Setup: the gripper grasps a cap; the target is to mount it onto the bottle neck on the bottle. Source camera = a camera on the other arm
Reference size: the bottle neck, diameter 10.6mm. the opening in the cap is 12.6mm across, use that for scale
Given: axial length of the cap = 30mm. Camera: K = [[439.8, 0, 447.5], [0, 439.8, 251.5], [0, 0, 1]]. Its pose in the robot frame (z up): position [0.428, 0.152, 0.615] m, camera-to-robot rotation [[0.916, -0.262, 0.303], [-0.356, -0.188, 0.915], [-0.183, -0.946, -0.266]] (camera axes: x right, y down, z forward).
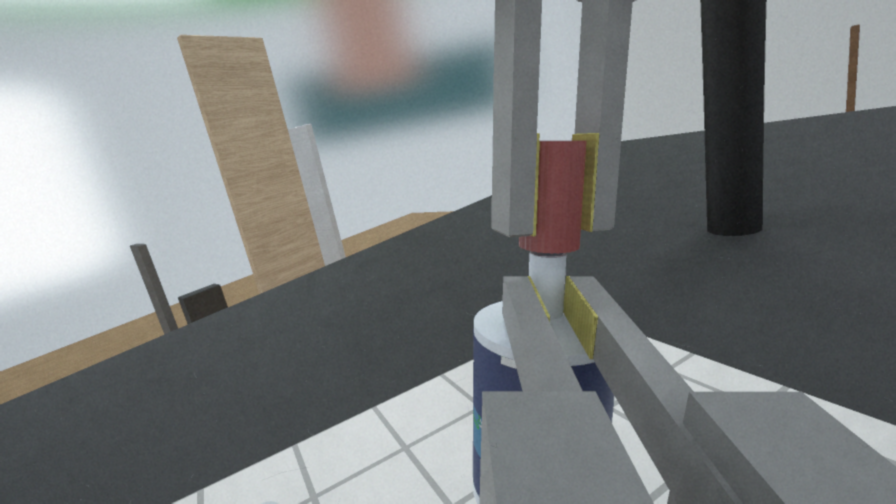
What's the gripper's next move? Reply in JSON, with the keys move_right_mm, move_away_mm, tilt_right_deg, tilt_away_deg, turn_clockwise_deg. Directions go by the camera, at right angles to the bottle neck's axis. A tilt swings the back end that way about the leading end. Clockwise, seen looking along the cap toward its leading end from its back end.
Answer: {"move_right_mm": -0.2, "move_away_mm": -0.1, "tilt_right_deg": 0, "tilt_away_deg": 0, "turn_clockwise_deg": 0}
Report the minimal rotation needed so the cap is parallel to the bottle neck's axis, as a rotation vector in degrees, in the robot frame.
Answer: [0, 0, 0]
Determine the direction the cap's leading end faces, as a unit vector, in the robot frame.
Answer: [-0.17, 0.03, -0.98]
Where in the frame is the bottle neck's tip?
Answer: (547, 252)
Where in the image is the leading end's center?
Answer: (548, 246)
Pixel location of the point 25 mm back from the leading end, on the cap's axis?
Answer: (553, 159)
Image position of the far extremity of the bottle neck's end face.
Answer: (548, 248)
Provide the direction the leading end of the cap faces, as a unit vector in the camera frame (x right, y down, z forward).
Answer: [0.01, 0.97, 0.24]
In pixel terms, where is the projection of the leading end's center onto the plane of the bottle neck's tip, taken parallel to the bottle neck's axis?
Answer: (548, 252)
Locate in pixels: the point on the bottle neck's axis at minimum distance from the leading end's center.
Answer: (548, 246)
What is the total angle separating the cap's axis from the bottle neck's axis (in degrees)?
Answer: 0 degrees
